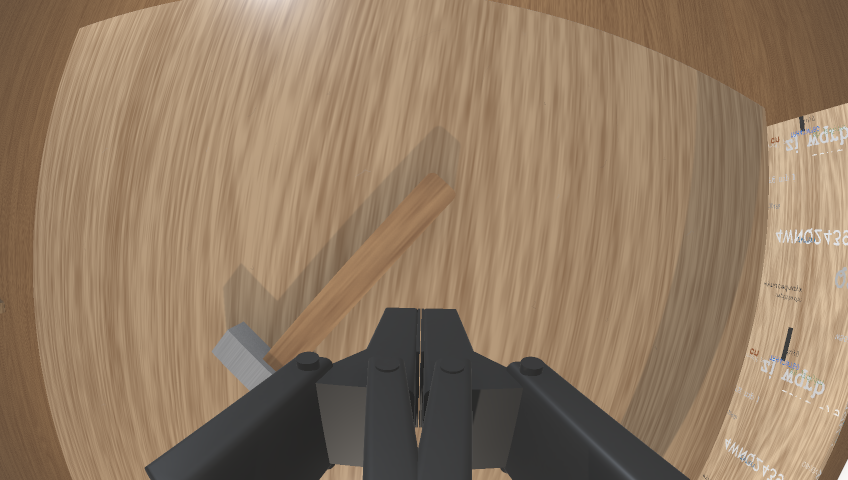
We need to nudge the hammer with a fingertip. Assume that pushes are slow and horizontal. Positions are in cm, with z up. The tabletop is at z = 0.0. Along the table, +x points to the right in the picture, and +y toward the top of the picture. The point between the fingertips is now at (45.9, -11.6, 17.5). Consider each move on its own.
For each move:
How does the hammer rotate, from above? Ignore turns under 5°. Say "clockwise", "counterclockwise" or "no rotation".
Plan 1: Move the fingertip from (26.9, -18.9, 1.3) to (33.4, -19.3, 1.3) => clockwise
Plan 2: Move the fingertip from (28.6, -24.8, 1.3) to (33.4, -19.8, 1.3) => no rotation
